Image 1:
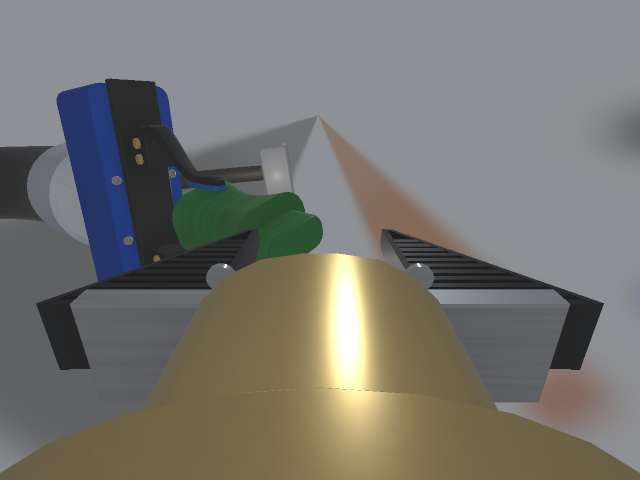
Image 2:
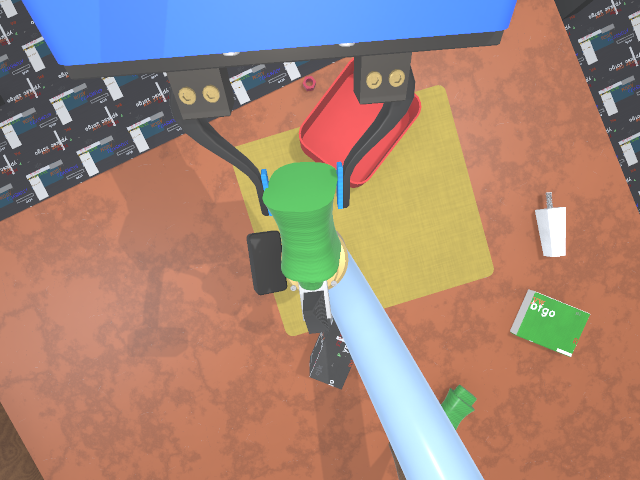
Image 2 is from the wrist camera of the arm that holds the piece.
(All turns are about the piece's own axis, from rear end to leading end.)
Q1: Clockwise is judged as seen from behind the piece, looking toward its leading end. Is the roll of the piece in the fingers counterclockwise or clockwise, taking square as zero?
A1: clockwise
